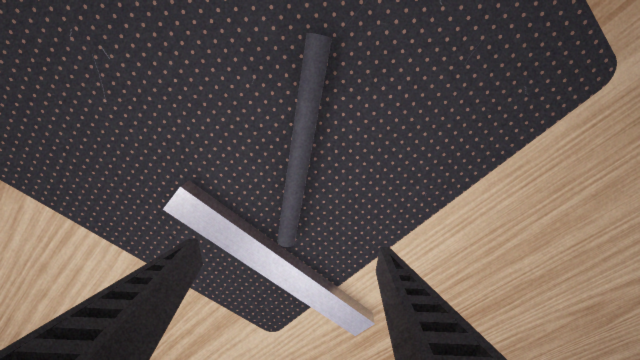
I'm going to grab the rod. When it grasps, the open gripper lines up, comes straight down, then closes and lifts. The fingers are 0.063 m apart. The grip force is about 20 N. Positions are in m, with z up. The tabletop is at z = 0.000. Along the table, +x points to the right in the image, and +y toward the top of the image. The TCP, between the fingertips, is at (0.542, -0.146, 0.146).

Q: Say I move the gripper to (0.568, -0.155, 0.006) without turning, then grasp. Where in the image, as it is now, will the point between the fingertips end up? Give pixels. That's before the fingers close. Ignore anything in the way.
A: (339, 155)

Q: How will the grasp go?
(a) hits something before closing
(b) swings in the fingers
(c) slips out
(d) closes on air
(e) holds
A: a
